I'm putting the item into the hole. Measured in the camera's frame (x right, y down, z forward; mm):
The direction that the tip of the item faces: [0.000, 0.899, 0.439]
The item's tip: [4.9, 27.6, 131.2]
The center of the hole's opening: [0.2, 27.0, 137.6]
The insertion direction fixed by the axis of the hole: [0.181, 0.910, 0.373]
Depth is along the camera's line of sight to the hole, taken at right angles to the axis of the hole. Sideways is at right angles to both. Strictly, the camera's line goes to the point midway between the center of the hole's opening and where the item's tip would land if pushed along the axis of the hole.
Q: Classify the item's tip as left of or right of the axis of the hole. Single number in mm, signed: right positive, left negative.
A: 4.3
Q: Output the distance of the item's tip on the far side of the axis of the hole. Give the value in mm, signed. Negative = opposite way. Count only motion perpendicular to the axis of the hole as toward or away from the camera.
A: -6.7
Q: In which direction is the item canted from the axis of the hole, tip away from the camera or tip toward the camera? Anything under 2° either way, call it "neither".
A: Away
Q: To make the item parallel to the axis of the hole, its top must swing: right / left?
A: Left
